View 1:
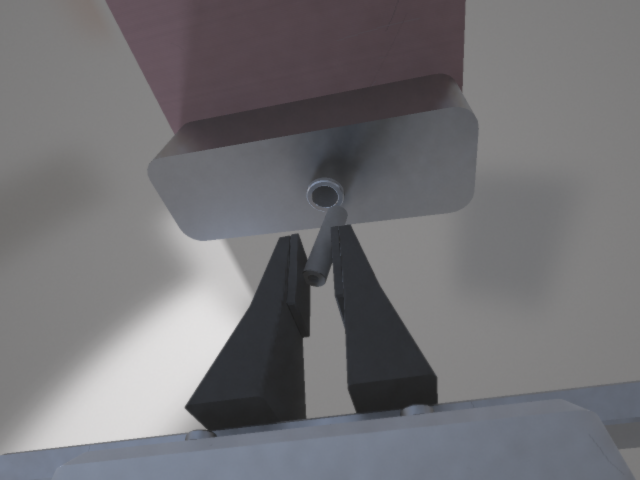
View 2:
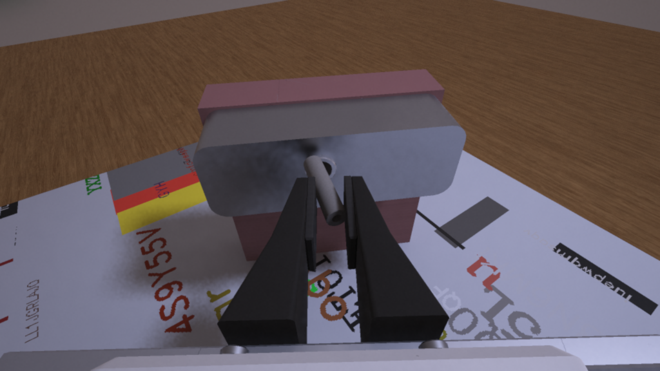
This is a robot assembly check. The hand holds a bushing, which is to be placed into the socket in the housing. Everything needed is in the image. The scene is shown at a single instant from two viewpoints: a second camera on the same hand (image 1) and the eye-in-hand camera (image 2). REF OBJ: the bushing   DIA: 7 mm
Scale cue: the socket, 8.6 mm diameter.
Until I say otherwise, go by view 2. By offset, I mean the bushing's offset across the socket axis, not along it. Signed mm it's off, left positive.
2.8 mm
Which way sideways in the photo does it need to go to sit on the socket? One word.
right
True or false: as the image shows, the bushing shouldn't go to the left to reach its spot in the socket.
True
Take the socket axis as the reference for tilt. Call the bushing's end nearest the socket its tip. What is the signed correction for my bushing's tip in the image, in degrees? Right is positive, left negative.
10°
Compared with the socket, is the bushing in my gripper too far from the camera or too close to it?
It's too close to the camera.
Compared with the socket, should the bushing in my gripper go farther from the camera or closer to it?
It should go farther from the camera.
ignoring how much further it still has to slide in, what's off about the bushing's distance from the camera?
it's too close
